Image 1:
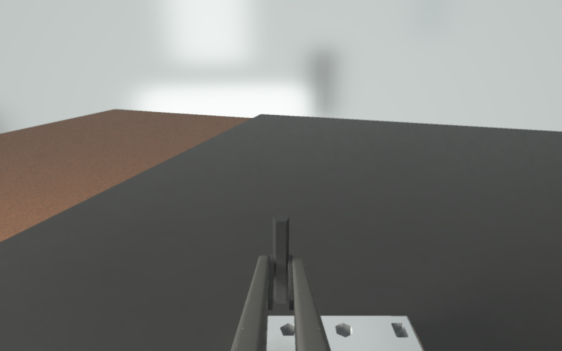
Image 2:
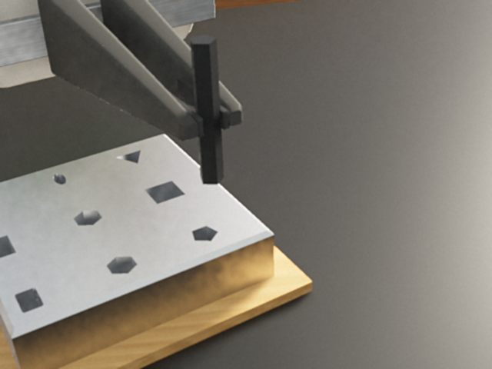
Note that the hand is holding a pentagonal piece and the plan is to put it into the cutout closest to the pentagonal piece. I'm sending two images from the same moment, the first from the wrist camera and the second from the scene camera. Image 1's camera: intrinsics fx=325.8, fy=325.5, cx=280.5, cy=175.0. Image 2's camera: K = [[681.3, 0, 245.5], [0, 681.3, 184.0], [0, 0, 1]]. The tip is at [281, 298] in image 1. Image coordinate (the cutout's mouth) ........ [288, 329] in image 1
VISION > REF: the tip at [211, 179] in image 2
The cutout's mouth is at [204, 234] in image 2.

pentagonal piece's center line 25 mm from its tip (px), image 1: [280, 261]
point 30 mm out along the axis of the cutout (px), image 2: [199, 164]
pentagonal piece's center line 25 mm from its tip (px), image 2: [207, 115]
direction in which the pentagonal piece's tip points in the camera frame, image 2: [0.03, 0.84, 0.54]
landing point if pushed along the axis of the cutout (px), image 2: [214, 230]
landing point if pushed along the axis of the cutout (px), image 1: [281, 329]
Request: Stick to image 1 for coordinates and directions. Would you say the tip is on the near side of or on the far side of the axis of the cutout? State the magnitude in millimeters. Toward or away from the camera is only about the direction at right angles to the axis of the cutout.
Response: far side, 0.3 mm
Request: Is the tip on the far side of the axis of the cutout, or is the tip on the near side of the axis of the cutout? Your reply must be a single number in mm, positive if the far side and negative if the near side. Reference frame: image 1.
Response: 0.3
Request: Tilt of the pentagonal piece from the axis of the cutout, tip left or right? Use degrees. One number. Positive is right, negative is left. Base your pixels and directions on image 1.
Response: 0
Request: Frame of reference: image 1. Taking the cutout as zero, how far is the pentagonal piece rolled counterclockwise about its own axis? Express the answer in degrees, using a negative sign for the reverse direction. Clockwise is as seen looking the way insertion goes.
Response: 0
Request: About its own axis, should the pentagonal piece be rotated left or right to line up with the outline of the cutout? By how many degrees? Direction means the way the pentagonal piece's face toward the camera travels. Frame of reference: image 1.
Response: 0°
